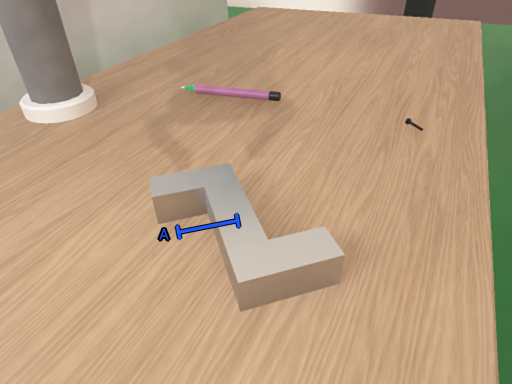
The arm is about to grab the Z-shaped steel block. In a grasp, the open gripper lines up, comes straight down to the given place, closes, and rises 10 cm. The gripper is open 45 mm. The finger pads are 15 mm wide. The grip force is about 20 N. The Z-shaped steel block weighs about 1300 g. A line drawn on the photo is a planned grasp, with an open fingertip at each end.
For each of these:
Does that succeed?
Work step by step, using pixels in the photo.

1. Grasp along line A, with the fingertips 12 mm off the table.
Open fingertips: [178, 232] and [237, 220]
Way in: a finger hits the Z-shaped steel block at [241, 210].
Answer: No
